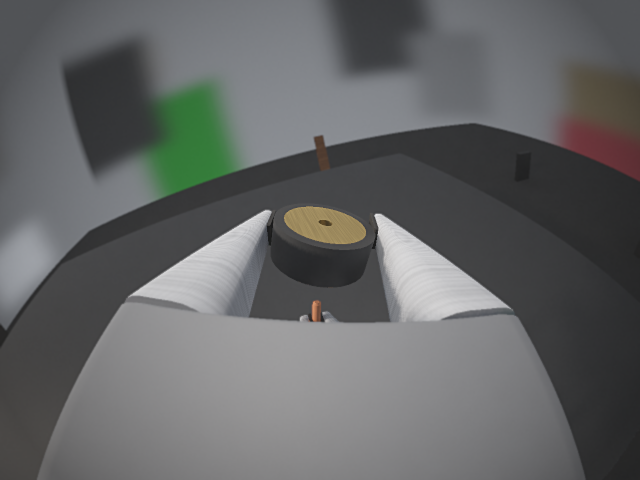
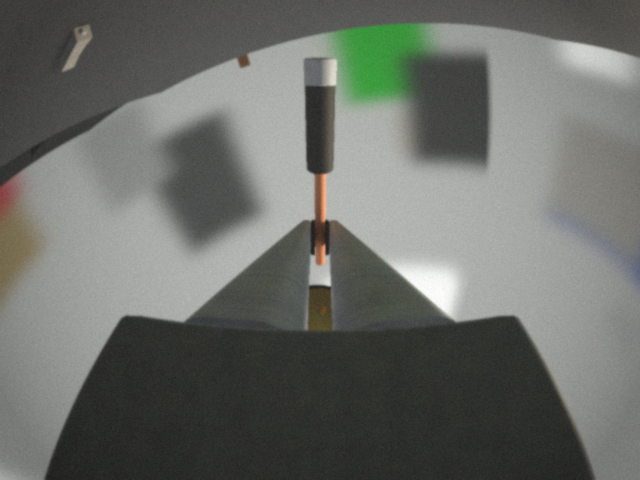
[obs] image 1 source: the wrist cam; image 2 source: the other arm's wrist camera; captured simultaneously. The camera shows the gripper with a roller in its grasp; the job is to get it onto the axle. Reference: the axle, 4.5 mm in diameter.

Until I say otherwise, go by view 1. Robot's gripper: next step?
Swing the roller's back end 9 degrees left, pivoting on its leading end. Move the roller 6 mm to the far side. Then guide it straight on.
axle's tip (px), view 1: [316, 301]
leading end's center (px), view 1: [318, 258]
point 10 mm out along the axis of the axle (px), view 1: [317, 287]
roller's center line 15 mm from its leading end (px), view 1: [324, 228]
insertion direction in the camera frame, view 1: [-0.02, 0.88, 0.47]
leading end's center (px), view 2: [323, 310]
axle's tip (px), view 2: [319, 263]
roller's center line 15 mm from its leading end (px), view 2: [319, 324]
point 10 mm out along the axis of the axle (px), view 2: [319, 277]
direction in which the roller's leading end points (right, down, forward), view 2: [0.15, -0.80, -0.59]
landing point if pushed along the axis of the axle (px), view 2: [323, 272]
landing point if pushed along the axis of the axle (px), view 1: [316, 309]

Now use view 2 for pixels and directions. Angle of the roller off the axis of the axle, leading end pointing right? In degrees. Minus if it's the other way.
+9

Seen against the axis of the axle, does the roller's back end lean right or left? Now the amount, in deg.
left, 9 degrees
